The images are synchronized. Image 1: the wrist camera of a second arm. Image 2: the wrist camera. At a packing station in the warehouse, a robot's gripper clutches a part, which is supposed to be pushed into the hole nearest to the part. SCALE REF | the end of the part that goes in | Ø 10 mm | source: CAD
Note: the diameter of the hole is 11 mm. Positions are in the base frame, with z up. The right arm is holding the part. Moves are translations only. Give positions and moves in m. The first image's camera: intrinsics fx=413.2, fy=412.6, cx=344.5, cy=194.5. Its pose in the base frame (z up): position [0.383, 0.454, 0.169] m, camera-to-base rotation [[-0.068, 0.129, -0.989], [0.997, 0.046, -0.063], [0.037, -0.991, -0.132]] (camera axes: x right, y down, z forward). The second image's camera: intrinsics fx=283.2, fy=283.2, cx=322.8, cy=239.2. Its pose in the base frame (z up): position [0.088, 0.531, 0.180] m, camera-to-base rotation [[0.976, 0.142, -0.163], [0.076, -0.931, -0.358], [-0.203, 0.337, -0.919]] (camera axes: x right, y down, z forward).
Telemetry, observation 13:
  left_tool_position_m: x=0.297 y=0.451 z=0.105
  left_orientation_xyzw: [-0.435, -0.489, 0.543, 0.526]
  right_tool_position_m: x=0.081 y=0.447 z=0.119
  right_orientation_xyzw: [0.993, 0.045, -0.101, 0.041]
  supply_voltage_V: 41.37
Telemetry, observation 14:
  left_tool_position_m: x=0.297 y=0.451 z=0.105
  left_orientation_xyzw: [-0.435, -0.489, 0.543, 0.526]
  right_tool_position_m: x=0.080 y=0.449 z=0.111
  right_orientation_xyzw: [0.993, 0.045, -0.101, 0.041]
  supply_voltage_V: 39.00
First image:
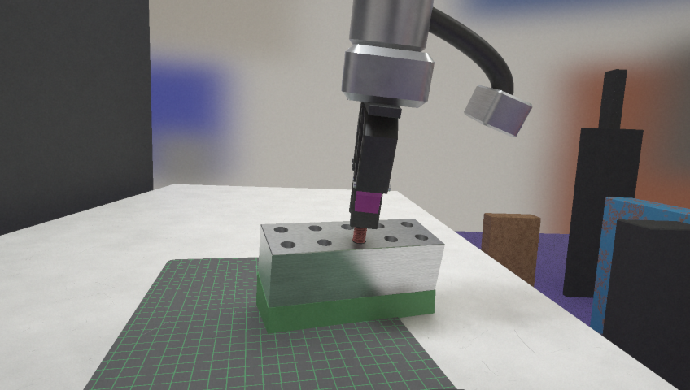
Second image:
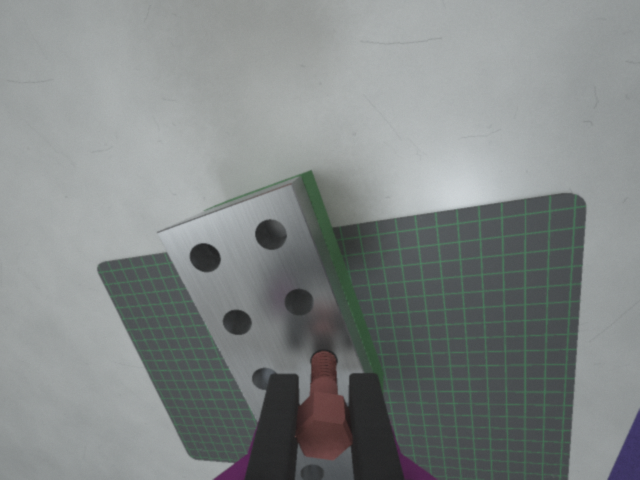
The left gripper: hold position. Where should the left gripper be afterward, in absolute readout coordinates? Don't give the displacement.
x=0.297 y=0.451 z=0.105
